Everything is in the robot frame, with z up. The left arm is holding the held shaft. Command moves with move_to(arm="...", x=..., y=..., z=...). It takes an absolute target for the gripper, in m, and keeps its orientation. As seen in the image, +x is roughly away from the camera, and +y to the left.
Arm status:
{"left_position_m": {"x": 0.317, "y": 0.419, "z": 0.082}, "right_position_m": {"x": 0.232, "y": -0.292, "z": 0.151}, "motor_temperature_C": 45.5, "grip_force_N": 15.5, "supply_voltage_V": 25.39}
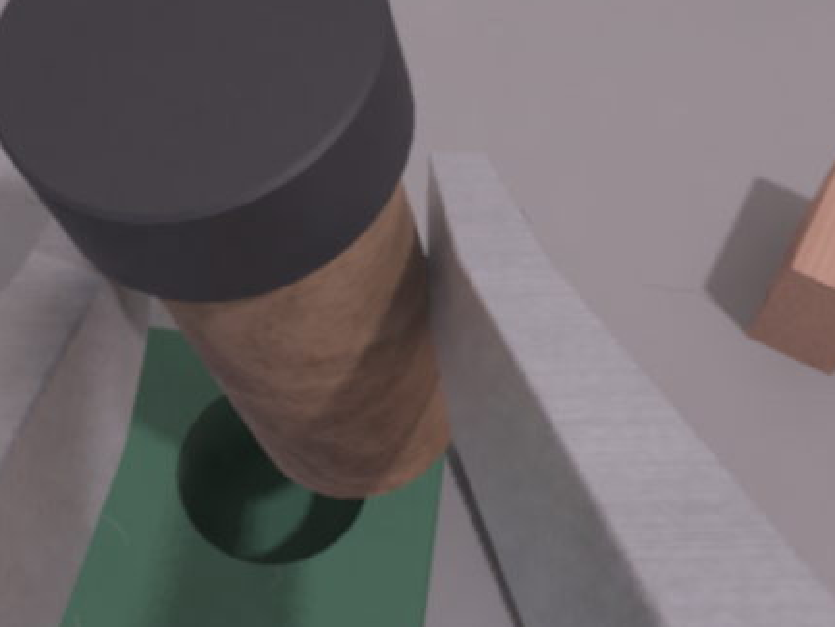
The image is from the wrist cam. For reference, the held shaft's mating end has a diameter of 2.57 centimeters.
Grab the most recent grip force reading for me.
15.5 N
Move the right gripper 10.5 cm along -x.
move_to(arm="right", x=0.127, y=-0.292, z=0.151)
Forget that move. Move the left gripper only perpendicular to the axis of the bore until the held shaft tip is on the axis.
move_to(arm="left", x=0.315, y=0.430, z=0.082)
